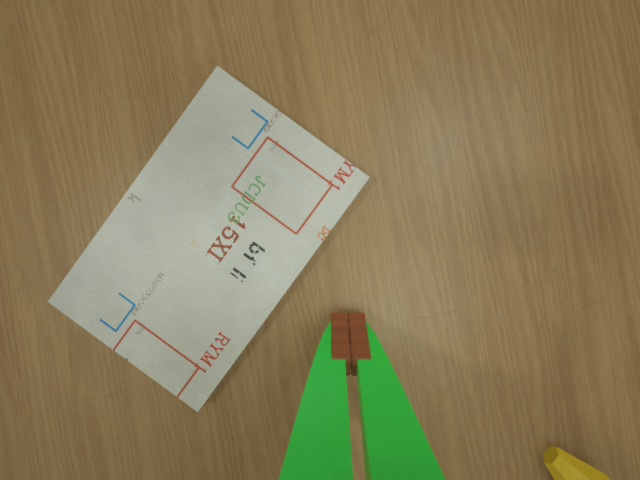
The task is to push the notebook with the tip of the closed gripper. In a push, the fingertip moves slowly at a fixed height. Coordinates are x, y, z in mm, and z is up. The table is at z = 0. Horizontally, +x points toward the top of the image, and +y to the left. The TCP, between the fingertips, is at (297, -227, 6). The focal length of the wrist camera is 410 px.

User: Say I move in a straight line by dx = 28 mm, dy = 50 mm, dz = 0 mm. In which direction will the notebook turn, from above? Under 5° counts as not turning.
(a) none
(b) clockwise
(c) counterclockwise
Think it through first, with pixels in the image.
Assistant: The push goes from (347, 320) to (241, 261).
In the image, it goes mostly left.
The center of mass is at (210, 239).
The push's line passes through the center of mass.
Pushing left, through the center of mass, slides it with almost no turn.
Answer: a

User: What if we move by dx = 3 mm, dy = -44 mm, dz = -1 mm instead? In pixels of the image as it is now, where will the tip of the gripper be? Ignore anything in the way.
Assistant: (440, 312)

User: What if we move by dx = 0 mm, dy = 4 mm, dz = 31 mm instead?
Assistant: (340, 336)

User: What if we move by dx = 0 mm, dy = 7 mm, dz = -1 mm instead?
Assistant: (332, 319)
